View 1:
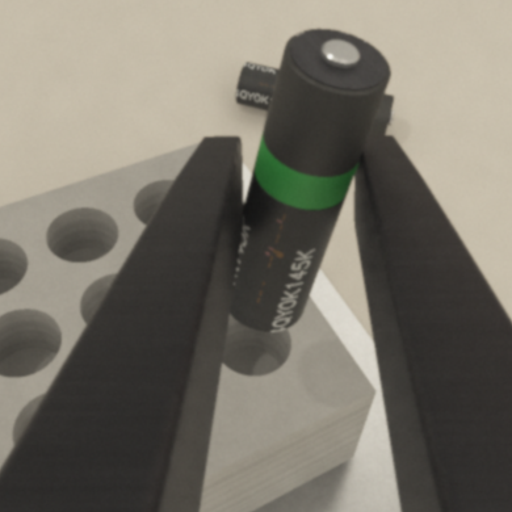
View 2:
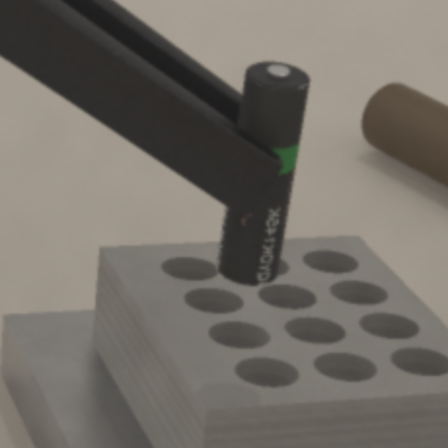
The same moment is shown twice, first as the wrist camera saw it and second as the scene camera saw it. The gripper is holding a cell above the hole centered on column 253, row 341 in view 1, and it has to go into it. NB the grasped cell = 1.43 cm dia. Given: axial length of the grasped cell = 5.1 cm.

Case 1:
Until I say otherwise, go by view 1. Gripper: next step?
Swing the cell's tail end 6 degrees left and 4 degrees towards the camera, pivoting on its lower end. Shift the cell 0.8 mm left and 7.0 mm away from the camera. Then push it straight in.
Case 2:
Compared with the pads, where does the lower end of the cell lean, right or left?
Left
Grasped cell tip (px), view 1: (263, 298)
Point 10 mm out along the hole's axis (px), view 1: (256, 312)
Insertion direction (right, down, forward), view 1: [-0.09, 0.69, 0.72]
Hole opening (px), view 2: (267, 372)
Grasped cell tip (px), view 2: (247, 270)
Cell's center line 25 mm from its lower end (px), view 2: (262, 175)
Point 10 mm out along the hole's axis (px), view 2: (271, 333)
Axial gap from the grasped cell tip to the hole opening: 24.6 mm
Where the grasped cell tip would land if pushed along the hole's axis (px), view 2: (237, 367)
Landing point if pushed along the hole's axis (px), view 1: (253, 374)
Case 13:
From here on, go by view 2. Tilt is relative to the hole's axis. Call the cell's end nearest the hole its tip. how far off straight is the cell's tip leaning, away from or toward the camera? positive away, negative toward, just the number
+7°
